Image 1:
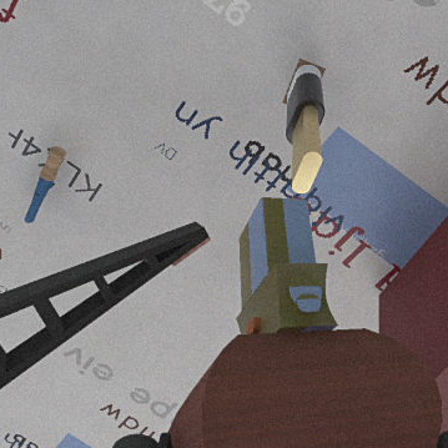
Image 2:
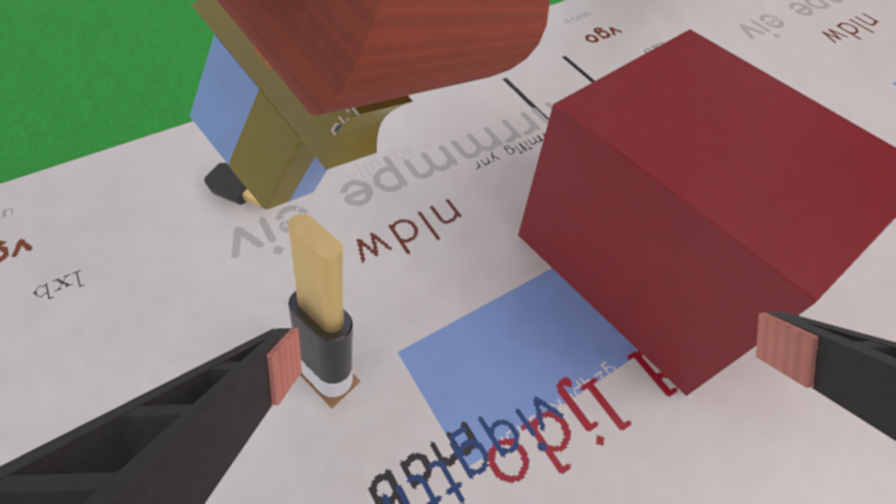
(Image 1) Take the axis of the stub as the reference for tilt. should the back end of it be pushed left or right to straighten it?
left
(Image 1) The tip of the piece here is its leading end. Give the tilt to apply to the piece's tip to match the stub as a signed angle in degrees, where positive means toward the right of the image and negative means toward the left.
+7.4°
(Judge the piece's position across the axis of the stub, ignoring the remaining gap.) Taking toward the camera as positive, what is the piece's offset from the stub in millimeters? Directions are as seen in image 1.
5.7 mm
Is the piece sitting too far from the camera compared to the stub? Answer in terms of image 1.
No
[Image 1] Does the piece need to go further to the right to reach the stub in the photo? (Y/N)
Y
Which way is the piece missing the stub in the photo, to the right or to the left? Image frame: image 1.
It's missing it to the left.
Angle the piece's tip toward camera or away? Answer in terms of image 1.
away
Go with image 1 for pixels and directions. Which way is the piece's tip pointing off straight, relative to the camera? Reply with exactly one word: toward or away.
toward
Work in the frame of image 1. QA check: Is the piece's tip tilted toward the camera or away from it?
The tip is tilted 23.6° toward the camera.
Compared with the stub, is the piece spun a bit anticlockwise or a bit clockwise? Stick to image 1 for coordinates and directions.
anticlockwise
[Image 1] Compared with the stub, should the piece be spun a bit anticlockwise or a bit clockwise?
clockwise
